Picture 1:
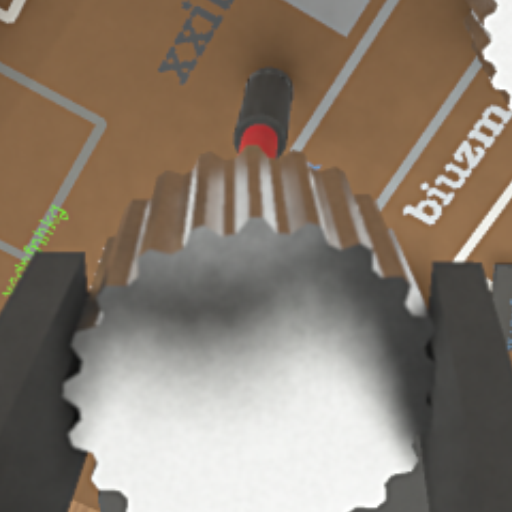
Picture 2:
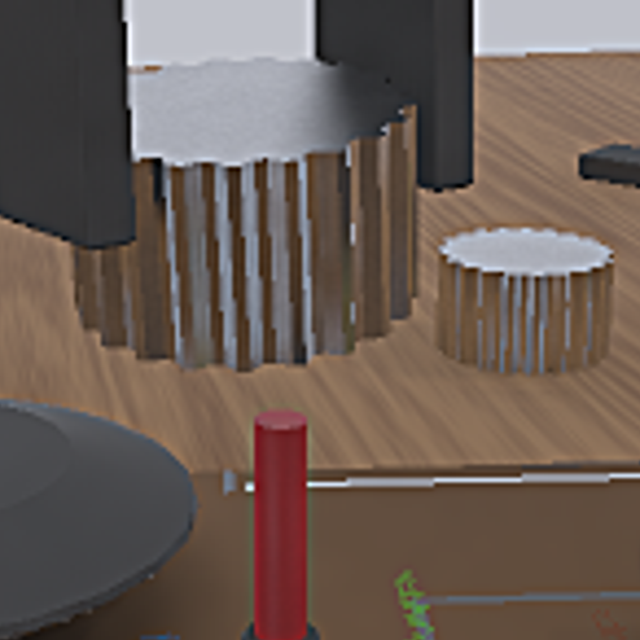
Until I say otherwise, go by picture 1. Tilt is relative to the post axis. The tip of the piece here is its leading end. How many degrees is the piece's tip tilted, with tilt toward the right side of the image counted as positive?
-5°
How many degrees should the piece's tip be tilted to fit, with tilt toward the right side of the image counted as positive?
5°
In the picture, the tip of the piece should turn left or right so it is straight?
right
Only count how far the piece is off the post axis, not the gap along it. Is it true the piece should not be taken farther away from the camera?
Yes
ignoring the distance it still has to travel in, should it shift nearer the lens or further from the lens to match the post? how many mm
nearer the lens, 3.1 mm
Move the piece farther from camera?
No
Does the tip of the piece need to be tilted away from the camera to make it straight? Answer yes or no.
no
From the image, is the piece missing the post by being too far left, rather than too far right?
No
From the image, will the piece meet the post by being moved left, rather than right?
Yes
